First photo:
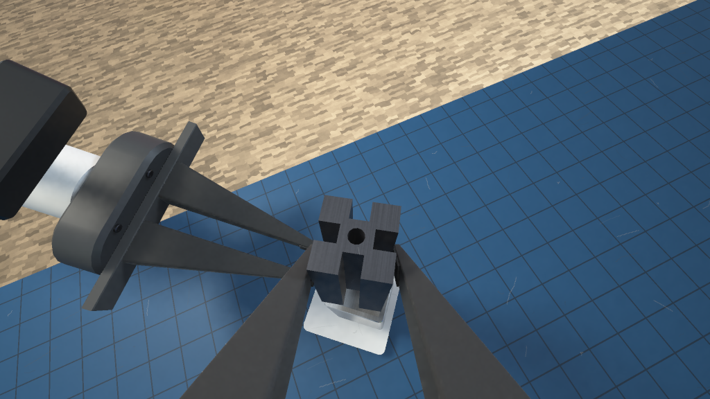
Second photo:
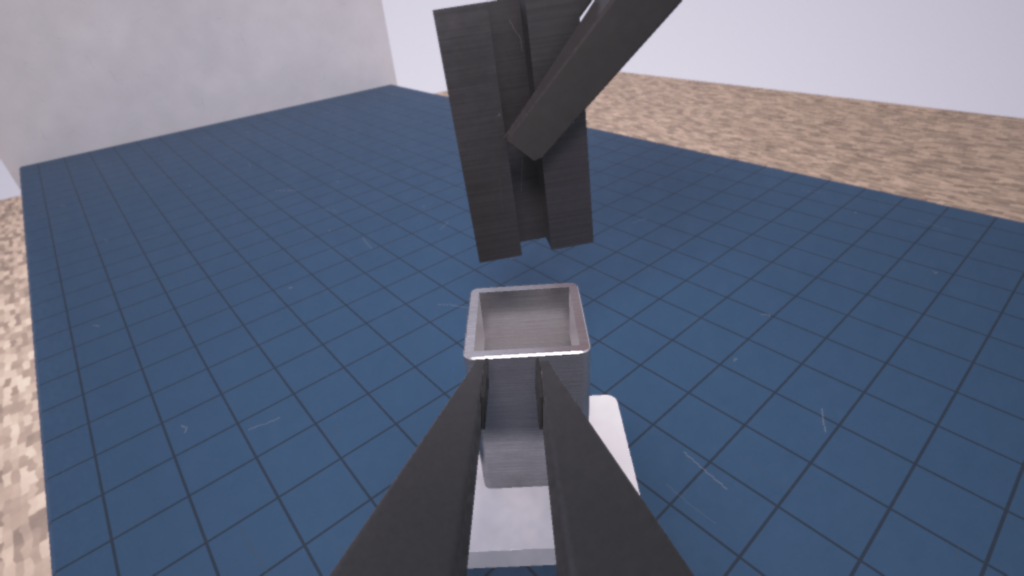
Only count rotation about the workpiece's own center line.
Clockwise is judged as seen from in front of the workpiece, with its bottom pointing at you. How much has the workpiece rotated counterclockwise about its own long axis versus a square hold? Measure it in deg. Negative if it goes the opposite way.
9
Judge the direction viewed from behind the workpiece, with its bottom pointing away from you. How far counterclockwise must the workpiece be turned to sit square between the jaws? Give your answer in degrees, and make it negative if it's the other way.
9
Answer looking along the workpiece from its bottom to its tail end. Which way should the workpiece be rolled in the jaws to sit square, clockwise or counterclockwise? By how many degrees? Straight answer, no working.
clockwise, 9 degrees
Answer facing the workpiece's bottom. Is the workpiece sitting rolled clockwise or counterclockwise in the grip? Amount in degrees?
counterclockwise, 9 degrees
